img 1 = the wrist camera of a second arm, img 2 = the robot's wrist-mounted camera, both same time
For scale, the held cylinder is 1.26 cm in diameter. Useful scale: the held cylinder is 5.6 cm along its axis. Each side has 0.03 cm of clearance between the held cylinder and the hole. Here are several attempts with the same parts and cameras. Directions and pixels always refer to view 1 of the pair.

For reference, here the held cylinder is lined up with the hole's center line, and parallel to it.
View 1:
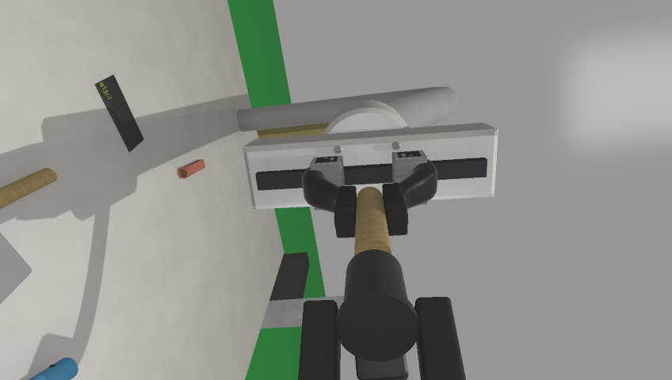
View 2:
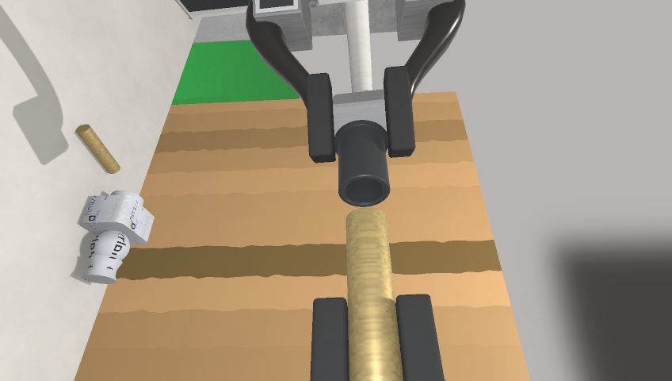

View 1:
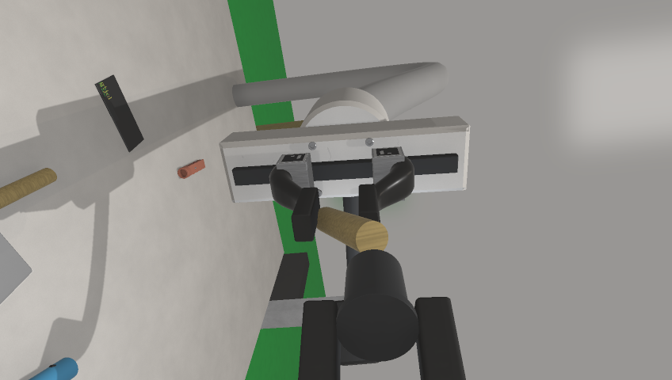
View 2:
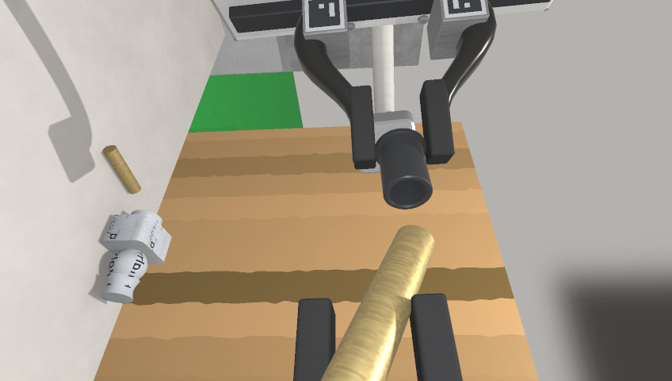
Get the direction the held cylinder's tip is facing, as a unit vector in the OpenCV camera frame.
[0.32, 0.05, -0.95]

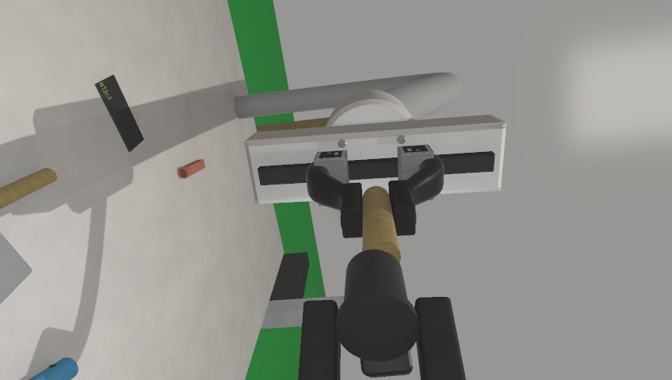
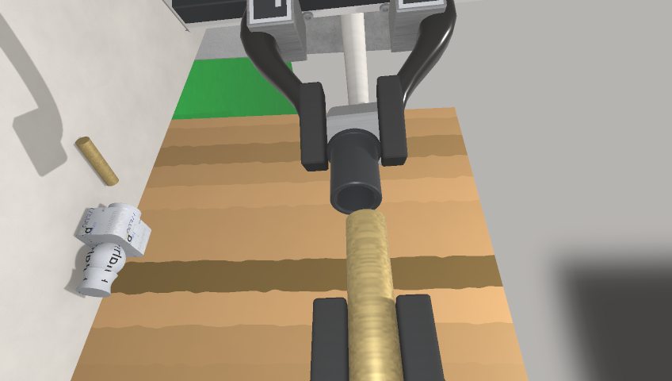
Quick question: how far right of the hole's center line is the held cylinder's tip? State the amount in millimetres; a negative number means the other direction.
3
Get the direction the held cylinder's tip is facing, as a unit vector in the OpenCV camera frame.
[-0.07, 0.33, -0.94]
